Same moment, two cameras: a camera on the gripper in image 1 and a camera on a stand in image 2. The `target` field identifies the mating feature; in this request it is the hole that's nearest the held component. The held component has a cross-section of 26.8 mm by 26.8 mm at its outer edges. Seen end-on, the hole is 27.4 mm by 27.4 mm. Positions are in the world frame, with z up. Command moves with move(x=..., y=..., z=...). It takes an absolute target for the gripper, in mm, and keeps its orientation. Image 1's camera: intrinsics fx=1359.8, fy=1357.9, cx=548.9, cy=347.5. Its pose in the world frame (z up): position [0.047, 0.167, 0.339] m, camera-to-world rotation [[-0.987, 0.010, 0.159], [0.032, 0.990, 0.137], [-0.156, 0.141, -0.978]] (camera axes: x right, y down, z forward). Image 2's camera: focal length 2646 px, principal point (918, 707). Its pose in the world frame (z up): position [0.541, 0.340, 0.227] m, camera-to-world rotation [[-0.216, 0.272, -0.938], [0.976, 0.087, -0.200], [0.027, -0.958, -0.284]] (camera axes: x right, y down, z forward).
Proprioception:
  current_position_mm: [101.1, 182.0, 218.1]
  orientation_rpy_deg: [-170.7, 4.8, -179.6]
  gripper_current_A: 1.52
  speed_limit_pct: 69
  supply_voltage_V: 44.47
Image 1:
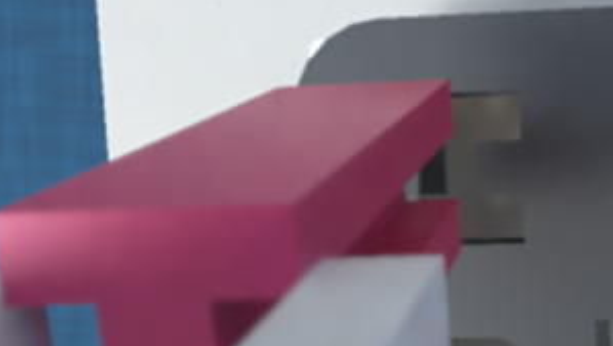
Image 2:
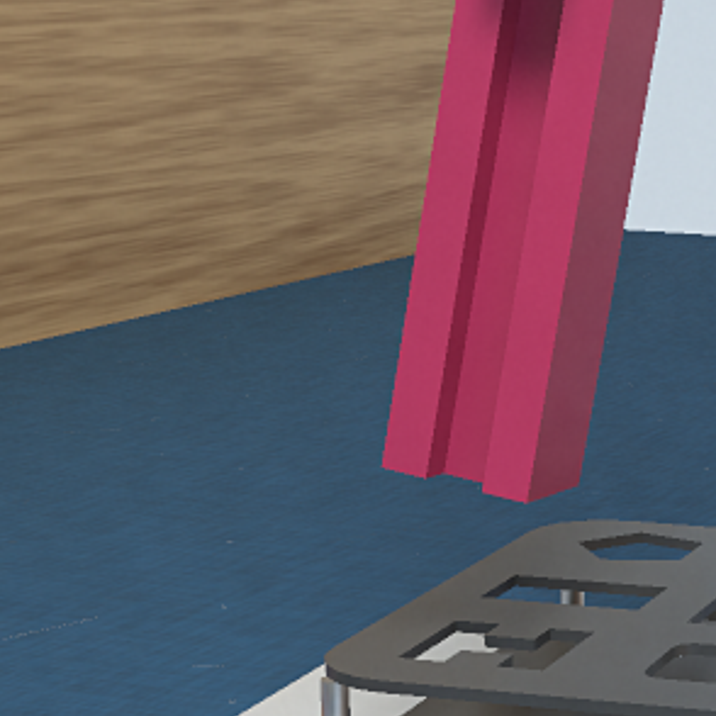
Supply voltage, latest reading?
44.47 V

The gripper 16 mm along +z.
move(x=101.1, y=182.0, z=234.1)

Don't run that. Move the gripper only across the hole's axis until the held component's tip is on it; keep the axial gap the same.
move(x=96.4, y=182.6, z=218.1)
